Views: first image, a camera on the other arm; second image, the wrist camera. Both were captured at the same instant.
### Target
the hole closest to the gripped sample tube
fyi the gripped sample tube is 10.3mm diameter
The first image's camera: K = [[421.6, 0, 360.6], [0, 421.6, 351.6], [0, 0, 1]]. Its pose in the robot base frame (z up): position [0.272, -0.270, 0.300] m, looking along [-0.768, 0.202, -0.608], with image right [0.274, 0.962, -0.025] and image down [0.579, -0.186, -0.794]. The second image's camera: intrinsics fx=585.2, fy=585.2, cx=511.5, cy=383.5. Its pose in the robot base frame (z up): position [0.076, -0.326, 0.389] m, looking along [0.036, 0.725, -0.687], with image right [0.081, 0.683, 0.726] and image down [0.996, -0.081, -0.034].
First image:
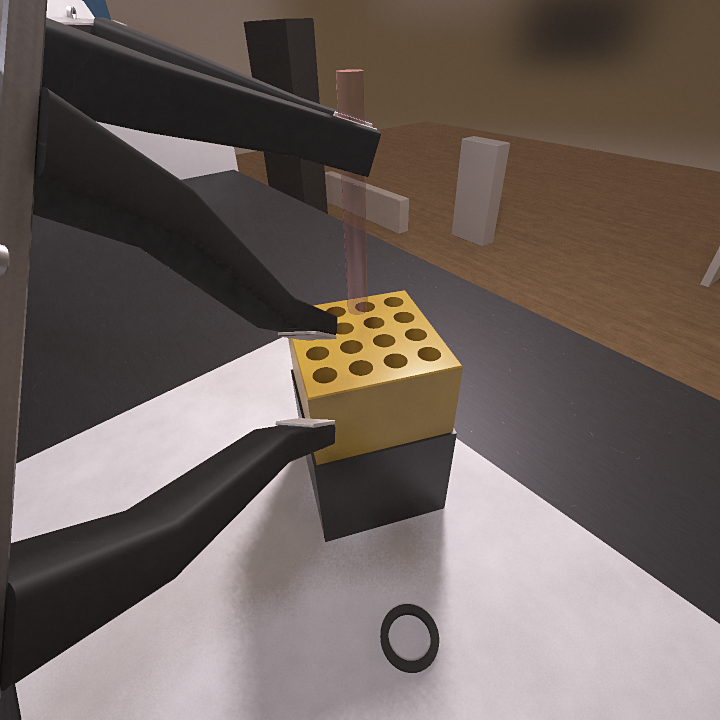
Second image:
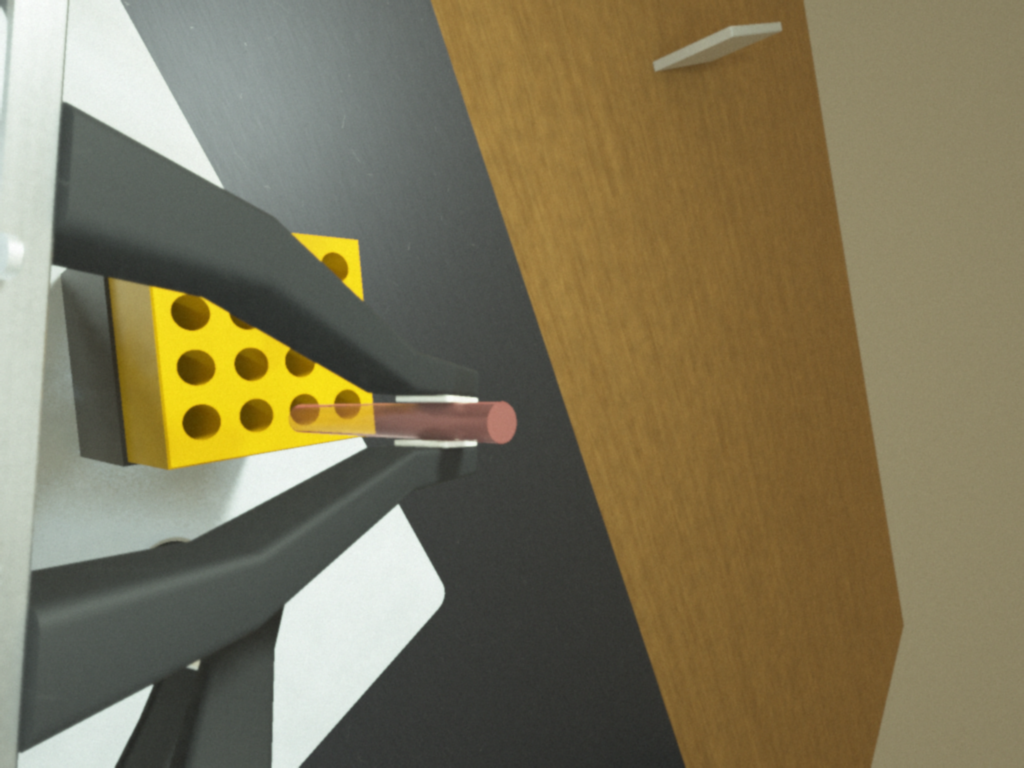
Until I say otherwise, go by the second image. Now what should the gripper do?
It's lined up and straight, so push it straight in.
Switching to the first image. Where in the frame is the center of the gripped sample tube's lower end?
(357, 310)
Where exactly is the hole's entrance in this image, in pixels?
(360, 367)
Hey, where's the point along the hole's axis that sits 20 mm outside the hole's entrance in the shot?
(359, 339)
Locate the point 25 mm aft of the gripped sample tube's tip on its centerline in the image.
(356, 266)
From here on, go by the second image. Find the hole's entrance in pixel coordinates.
(256, 415)
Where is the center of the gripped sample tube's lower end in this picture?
(300, 418)
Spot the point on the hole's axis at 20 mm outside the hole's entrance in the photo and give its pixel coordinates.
(278, 415)
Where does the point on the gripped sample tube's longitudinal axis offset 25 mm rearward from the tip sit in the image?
(335, 419)
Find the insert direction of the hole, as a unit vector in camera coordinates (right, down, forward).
[-0.73, 0.03, 0.69]
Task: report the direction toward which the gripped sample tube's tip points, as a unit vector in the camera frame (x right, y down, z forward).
[-0.73, 0.03, 0.69]
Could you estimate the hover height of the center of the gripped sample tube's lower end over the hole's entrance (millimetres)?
40.0 mm
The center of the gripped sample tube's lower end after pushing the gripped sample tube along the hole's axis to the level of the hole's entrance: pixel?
(254, 417)
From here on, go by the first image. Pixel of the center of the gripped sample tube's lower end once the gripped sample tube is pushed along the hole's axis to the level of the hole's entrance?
(359, 369)
